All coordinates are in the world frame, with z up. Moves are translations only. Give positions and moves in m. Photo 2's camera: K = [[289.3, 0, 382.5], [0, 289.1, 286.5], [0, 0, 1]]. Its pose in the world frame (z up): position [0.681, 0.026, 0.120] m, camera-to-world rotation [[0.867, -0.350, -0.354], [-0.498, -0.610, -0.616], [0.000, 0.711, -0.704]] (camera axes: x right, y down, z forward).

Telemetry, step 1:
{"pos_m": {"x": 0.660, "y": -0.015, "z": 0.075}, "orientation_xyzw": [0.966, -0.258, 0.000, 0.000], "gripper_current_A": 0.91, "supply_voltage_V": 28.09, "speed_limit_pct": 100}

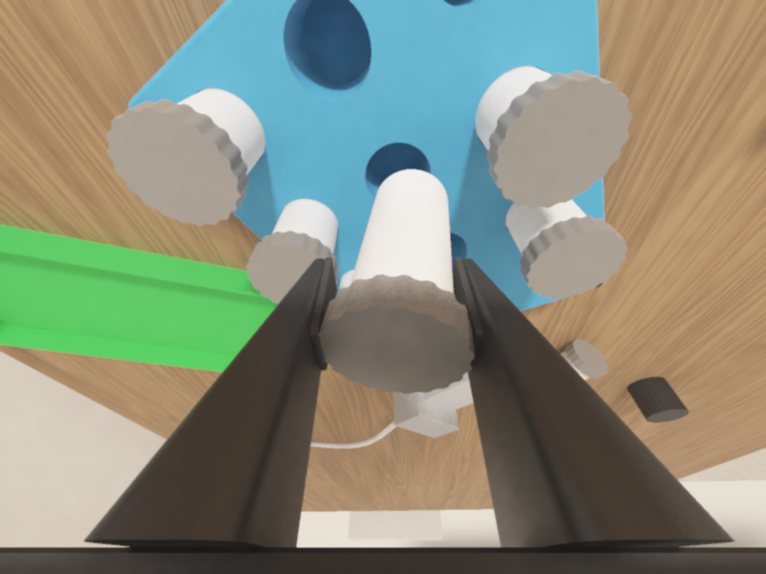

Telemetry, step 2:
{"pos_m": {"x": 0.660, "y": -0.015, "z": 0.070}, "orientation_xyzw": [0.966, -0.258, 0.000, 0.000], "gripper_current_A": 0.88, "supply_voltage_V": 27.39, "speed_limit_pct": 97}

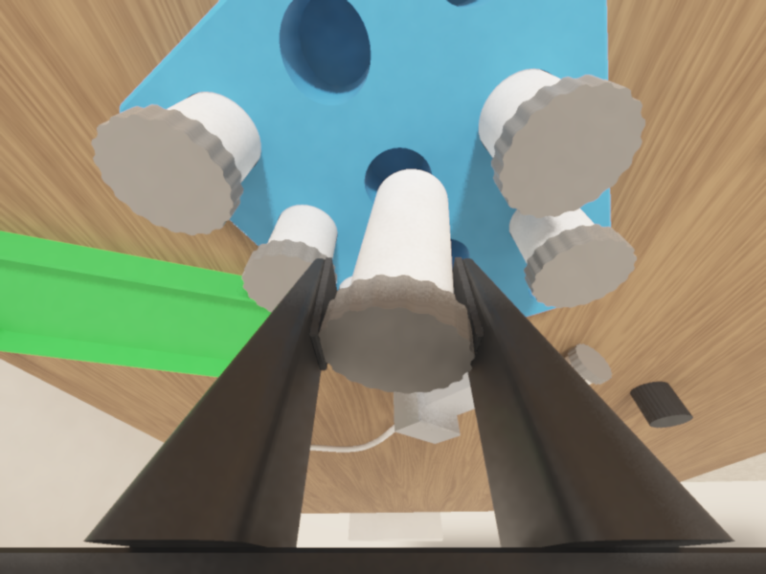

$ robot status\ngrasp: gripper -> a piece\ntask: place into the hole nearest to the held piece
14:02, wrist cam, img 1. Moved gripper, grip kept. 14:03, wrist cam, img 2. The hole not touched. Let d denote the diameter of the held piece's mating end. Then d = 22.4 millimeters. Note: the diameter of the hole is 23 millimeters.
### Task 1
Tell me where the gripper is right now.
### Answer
{"x": 0.660, "y": -0.015, "z": 0.070}
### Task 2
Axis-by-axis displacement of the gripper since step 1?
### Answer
{"x": 0.000, "y": 0.000, "z": -0.005}
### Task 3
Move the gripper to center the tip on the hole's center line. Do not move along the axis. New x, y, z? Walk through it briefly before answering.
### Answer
Now at {"x": 0.660, "y": -0.015, "z": 0.070}
Move by {"x": -0.002, "y": 0.003, "z": 0.000}
x: 0.660 - 0.002 = 0.658
y: -0.015 + 0.003 = -0.012
z: 0.070 + 0.000 = 0.070
Answer: {"x": 0.658, "y": -0.012, "z": 0.070}
